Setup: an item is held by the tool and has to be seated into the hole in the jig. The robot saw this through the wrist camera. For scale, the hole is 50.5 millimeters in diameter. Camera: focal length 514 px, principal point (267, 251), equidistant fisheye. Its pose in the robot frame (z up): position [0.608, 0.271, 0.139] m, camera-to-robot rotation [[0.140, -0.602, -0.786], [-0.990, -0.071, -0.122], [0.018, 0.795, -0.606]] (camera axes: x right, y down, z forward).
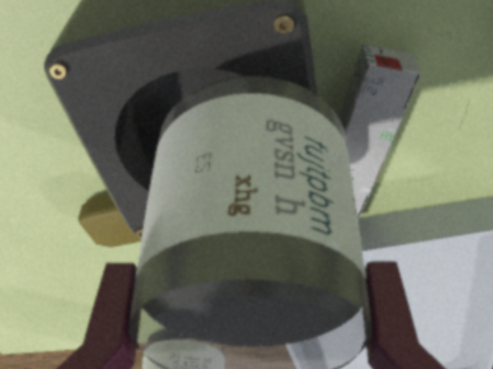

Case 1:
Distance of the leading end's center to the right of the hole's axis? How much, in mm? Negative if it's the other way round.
12.4
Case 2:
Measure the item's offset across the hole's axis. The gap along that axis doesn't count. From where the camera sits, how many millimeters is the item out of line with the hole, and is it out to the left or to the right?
12.4 mm, to the right
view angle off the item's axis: 44°
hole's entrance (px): (205, 146)
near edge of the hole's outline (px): (207, 68)
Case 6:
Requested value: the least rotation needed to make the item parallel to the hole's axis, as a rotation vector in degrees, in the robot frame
[0, 3, 0]
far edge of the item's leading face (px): (247, 199)
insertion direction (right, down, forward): [-0.02, -0.80, 0.61]
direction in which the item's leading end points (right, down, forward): [-0.01, -0.83, 0.56]
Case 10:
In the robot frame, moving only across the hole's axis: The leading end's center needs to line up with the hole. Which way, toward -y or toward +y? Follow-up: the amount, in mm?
+y, 12.1 mm
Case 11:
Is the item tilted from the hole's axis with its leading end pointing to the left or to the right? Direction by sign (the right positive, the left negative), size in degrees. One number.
0
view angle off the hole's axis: 41°
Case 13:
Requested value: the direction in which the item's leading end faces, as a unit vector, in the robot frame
[0.05, 0.00, -1.00]
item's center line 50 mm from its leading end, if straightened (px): (252, 314)
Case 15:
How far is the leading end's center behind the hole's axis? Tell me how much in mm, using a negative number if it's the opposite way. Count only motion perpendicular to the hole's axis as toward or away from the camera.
-5.1
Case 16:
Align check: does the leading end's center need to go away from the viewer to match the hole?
yes
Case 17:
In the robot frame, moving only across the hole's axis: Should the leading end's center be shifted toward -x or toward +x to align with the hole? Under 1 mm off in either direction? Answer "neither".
-x
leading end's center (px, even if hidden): (252, 145)
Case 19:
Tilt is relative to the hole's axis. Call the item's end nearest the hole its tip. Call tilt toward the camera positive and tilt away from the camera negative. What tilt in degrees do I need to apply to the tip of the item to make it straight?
-3°
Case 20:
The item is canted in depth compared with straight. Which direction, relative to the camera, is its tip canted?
Toward the camera
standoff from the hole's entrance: 4.6 mm
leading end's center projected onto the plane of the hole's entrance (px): (252, 134)
